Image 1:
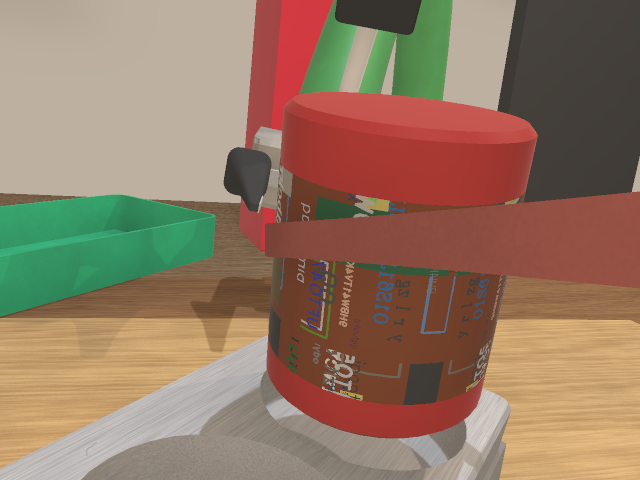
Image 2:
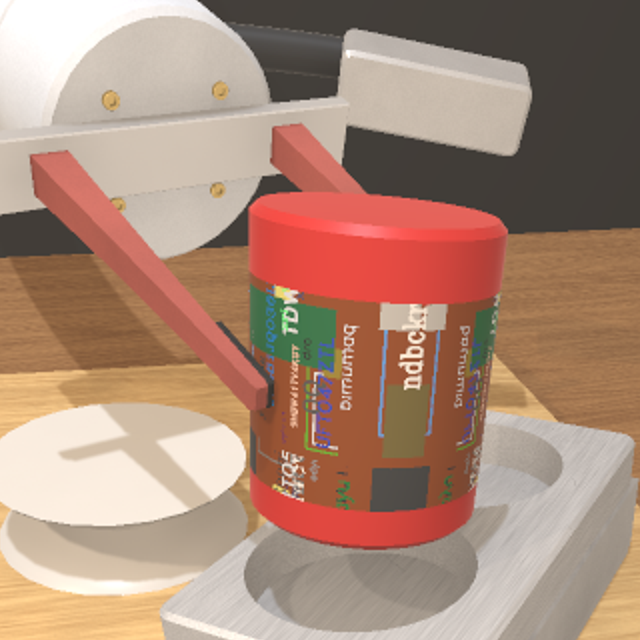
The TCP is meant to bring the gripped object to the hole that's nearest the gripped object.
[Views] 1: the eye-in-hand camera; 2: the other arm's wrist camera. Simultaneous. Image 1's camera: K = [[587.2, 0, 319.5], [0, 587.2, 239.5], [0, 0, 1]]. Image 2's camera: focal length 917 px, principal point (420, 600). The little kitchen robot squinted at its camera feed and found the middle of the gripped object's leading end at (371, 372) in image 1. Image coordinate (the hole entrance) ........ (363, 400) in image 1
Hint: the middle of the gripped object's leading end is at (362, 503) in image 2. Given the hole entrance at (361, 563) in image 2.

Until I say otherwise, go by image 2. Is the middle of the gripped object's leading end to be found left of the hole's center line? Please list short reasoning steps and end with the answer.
Leading end at (362, 503), hole at (361, 563)
Gap along the axis ≈ 14.1 mm
Pushed straight in, it lands at (365, 547)
Its miss has a component of 5.0 px right
Scale that way ≈ 3.63 px/mm
Offset = 5.0 / 3.63 = 1.4 mm
Answer: No
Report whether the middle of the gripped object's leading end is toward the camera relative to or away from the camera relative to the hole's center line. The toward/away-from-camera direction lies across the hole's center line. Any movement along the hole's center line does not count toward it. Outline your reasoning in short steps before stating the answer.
Image 2: leading end at (362, 503), hole at (361, 563)
Image 1: leading end at (371, 372), hole at (363, 400)
Let g be the gap along the axis, d the offset away from image 2's camera, and s the offset to the right in image 2
s ≈ 1.4 mm
In image 2 it looks 16.3 mm out along the axis: 0.85 g + 0.53 d = 16.3
In image 1 it looks 8.0 mm out along the axis: 0.87 g - 0.48 d - 0.11 s = 8.0
Solving: g = 14.0 mm, d = 8.3 mm
Answer: Away
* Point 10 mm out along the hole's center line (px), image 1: (370, 371)
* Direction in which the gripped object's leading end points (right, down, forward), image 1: [-0.09, 0.93, 0.35]
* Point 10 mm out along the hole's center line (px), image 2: (359, 531)
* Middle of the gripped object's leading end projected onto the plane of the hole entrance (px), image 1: (361, 415)
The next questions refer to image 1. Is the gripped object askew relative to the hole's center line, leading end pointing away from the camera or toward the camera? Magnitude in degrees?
6° away
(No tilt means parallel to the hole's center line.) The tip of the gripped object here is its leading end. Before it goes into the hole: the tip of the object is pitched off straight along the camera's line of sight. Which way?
Away from the lens
